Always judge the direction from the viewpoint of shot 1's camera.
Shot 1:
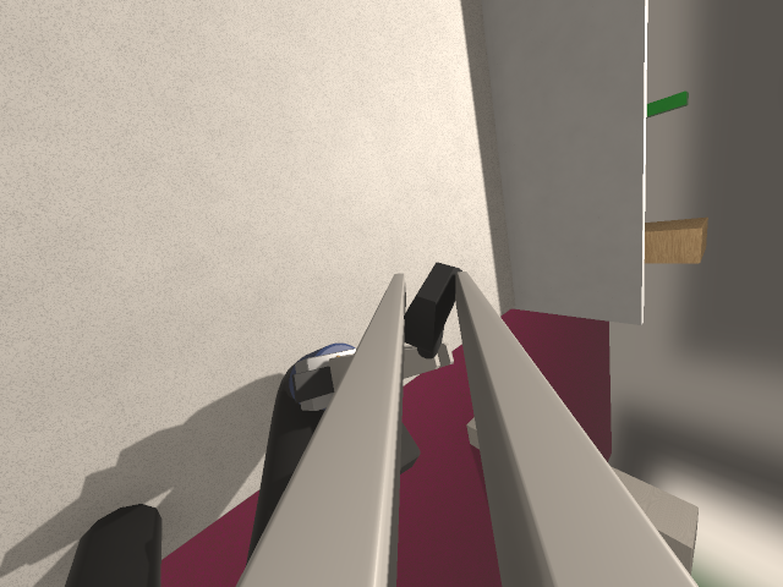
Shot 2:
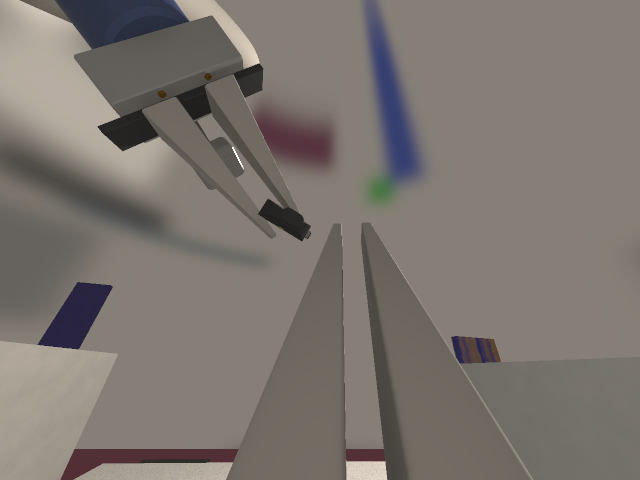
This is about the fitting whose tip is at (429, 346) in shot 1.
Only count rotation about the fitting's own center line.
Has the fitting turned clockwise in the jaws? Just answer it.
yes
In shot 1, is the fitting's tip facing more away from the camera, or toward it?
away
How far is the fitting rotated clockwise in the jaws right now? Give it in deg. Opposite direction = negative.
24
